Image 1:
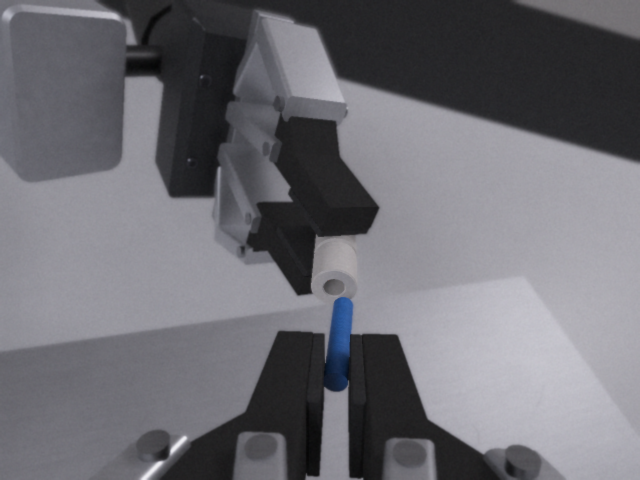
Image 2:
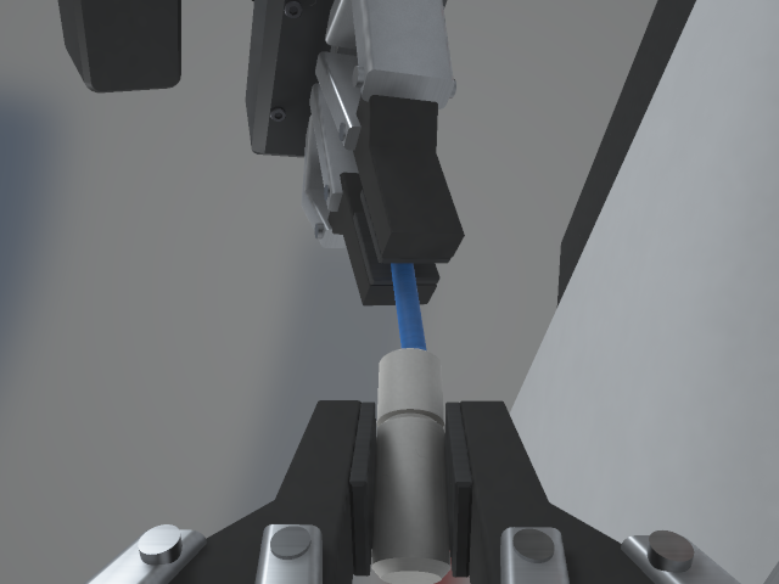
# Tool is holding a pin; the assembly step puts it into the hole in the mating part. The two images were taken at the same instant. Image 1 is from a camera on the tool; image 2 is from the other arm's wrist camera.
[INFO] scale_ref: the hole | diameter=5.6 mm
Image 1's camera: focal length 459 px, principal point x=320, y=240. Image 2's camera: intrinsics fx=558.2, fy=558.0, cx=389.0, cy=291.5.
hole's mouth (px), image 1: x=334, y=288
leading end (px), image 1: x=343, y=305
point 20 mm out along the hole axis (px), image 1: x=332, y=345
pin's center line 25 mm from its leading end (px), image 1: x=336, y=373
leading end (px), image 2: x=414, y=352
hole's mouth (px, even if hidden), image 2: x=410, y=364
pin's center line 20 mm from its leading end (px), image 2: x=403, y=274
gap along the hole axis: 4.7 mm
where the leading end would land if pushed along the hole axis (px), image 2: x=414, y=372
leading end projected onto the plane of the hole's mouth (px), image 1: x=343, y=293

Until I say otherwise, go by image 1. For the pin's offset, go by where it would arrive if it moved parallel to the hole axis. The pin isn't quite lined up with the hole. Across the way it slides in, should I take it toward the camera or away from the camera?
toward

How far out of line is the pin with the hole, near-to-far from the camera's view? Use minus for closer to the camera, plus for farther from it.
+1.7 mm

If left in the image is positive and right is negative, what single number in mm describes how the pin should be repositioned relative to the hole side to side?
+2.5 mm

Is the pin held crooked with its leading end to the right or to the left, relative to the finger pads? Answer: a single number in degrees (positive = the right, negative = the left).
+3

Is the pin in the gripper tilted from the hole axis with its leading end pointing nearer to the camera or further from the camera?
further

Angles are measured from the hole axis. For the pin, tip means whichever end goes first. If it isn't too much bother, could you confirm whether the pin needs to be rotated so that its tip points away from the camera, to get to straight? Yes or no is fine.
No

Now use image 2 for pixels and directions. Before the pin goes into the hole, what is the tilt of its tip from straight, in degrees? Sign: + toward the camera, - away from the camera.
-6°
